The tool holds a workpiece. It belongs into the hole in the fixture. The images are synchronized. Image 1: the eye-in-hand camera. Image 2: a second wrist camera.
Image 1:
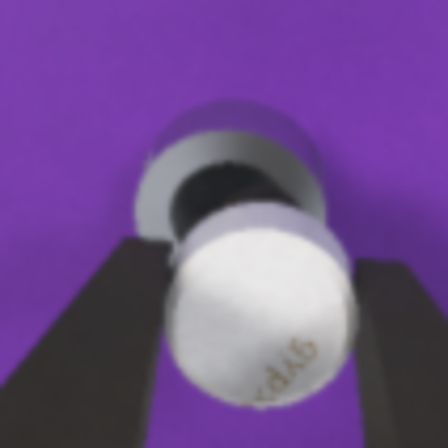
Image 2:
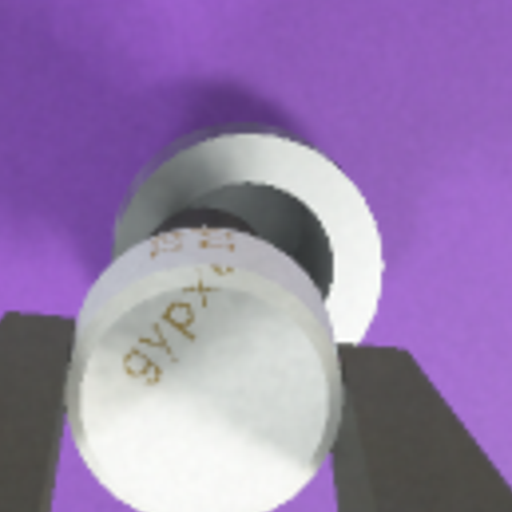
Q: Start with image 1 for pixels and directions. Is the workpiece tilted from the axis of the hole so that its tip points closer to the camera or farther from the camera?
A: farther

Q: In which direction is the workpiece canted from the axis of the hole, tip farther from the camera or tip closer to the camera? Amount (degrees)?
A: farther, 9 degrees

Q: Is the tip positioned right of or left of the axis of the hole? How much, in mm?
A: right, 3.4 mm
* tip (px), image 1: (260, 229)
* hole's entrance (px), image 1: (230, 216)
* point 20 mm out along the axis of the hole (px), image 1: (216, 311)
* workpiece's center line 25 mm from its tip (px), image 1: (260, 321)
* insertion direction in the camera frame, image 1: [0.05, -0.31, 0.95]
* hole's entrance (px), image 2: (247, 267)
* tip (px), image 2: (204, 270)
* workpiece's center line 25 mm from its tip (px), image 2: (204, 397)
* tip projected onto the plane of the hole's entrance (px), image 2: (202, 264)
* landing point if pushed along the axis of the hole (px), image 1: (261, 219)
